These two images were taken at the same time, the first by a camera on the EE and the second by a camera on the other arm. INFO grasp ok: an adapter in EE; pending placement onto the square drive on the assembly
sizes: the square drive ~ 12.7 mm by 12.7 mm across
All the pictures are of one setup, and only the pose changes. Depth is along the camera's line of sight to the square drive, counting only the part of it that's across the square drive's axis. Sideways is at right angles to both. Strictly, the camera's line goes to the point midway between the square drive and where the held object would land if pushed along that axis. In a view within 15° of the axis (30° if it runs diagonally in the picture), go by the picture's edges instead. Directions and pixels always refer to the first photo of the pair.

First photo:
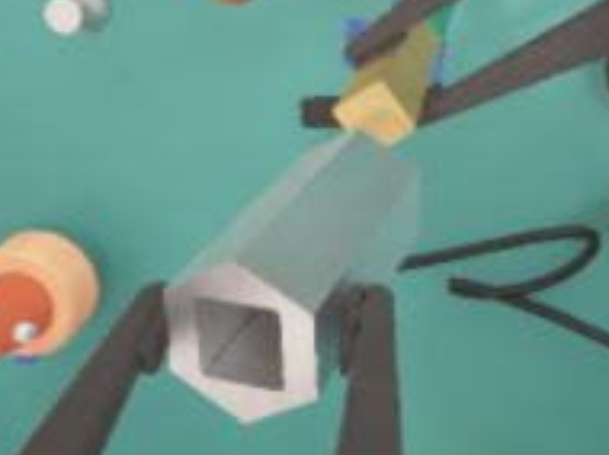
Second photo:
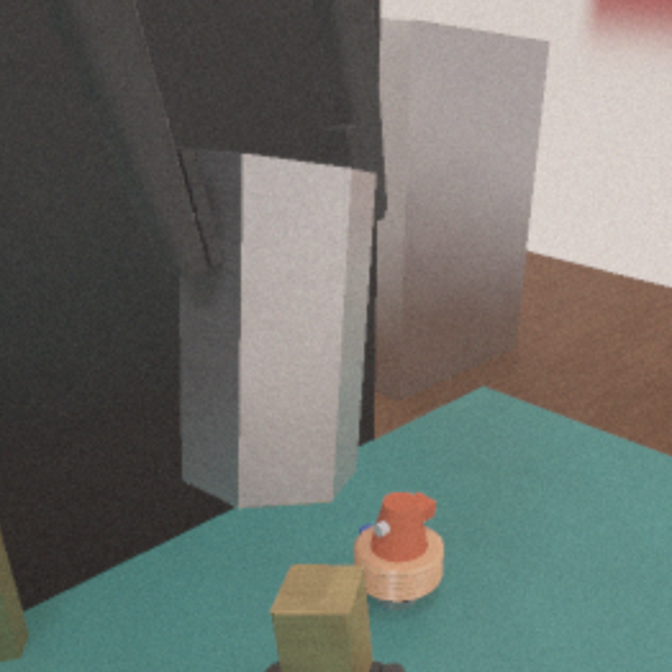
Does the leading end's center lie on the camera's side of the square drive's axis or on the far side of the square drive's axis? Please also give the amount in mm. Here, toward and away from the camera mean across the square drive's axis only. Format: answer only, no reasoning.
Far side, 5 mm
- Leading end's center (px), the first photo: (362, 191)
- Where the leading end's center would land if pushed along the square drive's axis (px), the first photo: (380, 145)

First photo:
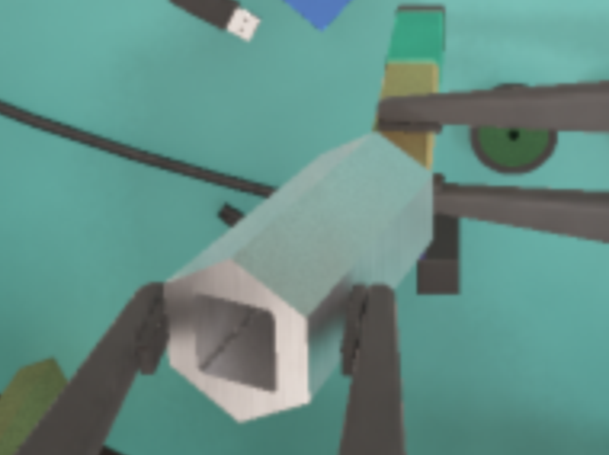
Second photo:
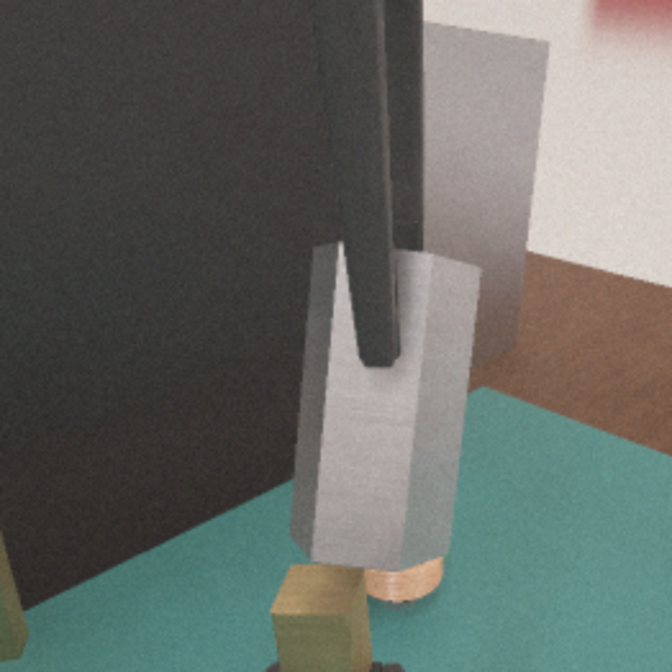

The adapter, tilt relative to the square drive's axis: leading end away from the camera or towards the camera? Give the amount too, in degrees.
Away, 3.1°

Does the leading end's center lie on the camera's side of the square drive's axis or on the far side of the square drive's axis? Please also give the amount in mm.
Camera's side, 8 mm
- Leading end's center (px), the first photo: (377, 195)
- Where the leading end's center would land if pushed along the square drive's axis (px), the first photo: (381, 174)

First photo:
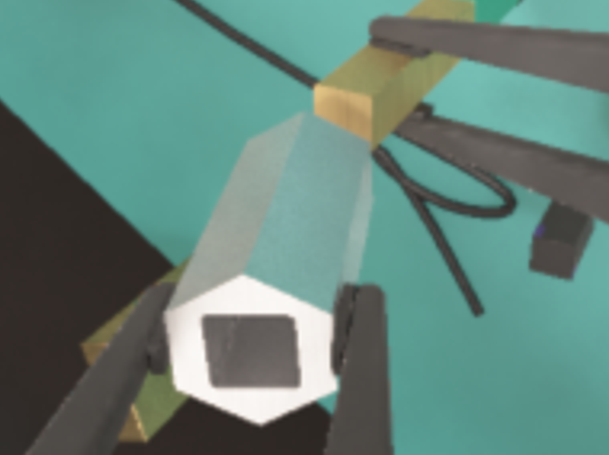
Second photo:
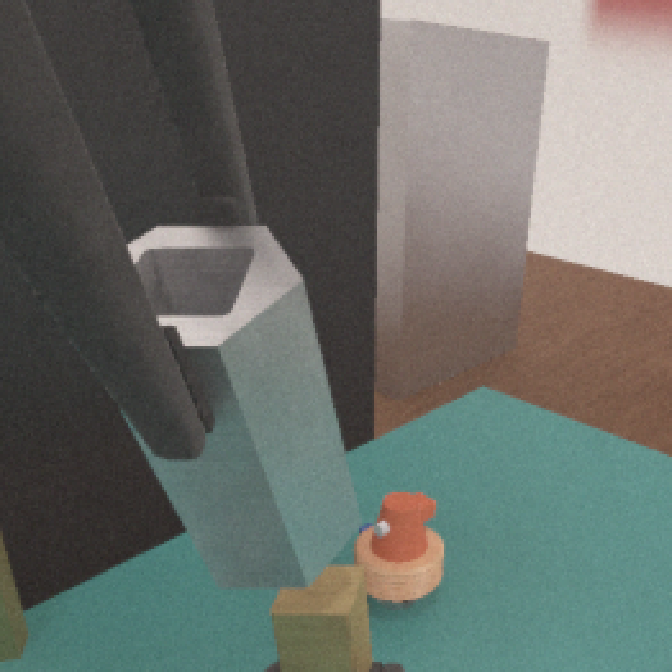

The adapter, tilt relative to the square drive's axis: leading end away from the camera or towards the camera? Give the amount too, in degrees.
Away, 14.1°

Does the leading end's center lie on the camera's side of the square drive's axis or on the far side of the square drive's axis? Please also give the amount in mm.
Far side, 4 mm
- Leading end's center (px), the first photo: (311, 171)
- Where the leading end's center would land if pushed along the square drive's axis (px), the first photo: (342, 141)

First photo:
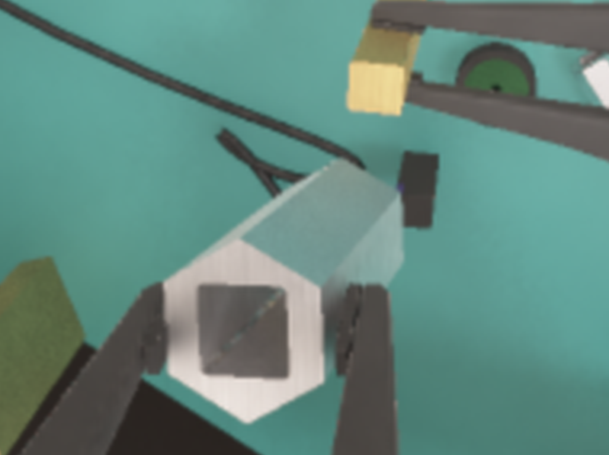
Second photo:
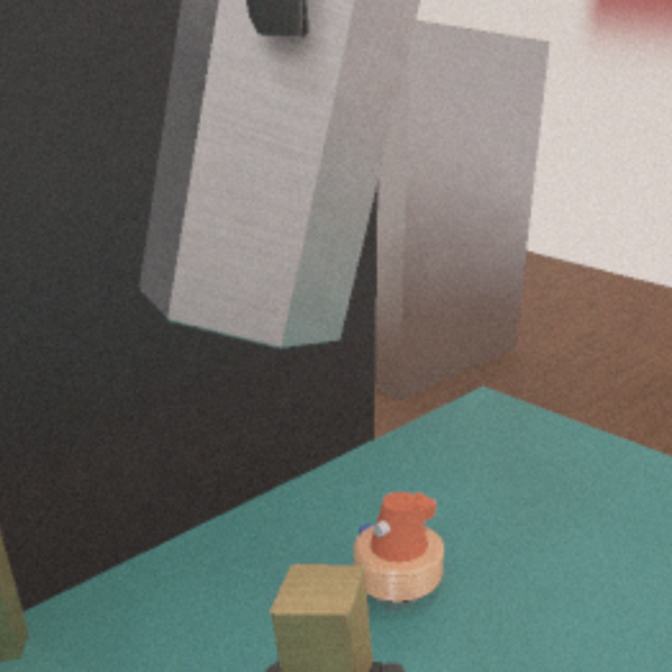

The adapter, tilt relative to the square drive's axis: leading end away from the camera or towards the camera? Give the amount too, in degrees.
Away, 14.7°

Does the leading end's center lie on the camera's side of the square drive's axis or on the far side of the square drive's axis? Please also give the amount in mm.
Far side, 5 mm
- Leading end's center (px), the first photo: (344, 225)
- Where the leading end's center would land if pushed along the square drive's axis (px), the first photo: (380, 107)
